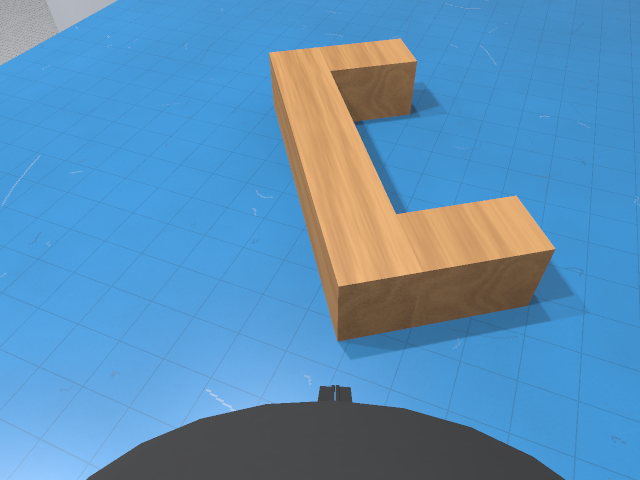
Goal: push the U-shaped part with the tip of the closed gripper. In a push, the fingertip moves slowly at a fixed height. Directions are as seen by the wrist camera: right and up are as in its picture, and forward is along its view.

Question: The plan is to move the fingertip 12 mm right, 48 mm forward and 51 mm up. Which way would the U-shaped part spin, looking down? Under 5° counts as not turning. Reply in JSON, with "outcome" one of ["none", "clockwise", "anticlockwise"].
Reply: {"outcome": "none"}

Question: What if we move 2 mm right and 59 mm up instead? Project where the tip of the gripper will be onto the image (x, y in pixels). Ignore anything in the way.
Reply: (343, 146)

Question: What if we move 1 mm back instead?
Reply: (335, 396)

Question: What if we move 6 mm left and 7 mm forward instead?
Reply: (312, 386)

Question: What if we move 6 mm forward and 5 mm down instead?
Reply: (334, 408)

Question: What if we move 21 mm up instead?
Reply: (335, 308)

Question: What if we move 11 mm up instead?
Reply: (335, 350)
